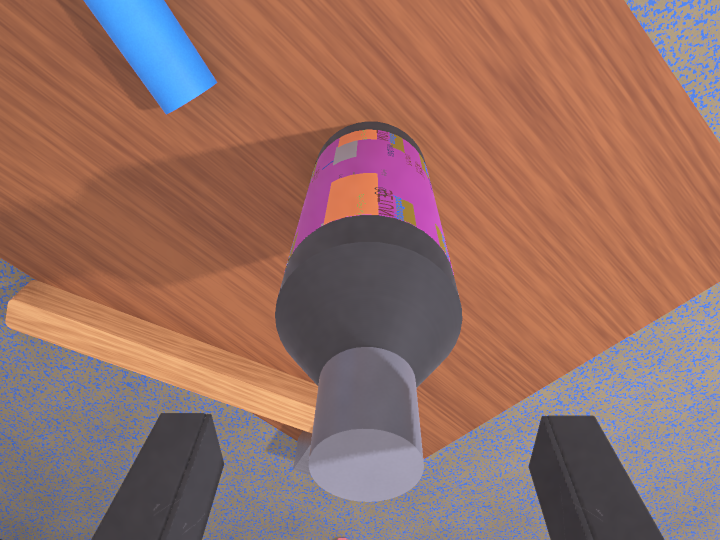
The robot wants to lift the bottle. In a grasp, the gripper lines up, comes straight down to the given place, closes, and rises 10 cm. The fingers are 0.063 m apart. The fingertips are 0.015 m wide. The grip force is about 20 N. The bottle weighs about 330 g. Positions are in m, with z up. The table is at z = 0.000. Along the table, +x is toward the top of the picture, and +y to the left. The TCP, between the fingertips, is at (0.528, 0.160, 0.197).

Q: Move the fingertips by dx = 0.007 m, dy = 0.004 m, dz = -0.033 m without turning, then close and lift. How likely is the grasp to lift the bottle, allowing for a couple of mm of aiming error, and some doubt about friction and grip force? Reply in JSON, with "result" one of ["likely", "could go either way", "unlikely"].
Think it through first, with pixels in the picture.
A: Open fingertips: (234, 310) and (488, 310)
Their height above the table: 0.163 m
Way in: clear.
Between the pads: nothing. They close 0.009 m to the side of it.
Answer: {"result": "unlikely"}

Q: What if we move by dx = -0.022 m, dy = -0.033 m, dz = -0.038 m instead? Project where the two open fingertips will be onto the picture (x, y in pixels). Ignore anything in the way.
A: (377, 383) and (599, 384)
